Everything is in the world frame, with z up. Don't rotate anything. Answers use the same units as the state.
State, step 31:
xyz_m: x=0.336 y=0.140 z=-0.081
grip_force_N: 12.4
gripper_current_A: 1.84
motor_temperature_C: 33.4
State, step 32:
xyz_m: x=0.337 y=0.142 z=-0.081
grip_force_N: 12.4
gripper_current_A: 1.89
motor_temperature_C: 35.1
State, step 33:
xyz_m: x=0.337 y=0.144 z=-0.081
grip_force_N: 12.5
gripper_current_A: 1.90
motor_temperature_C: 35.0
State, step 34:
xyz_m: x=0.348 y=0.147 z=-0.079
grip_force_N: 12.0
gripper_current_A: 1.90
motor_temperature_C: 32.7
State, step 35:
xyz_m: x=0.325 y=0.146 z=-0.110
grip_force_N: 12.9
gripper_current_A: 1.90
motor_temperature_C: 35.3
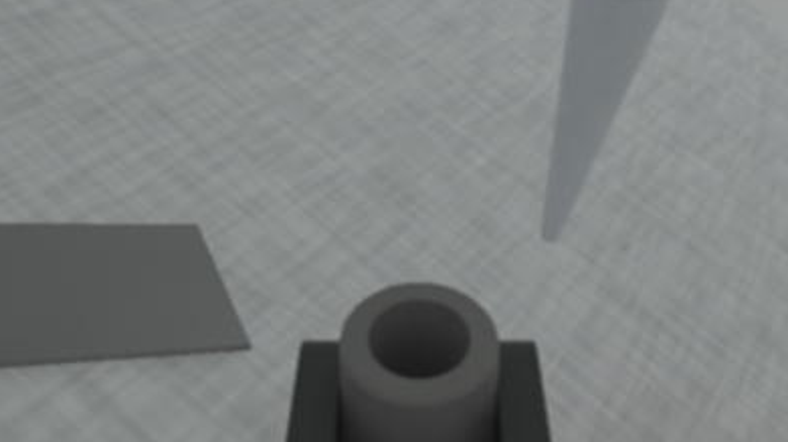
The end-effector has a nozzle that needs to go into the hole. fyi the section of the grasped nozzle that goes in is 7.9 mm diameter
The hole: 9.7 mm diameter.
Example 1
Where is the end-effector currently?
x=0.325 y=0.146 z=-0.110
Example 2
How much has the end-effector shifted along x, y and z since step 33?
x=-0.012 y=0.002 z=-0.029
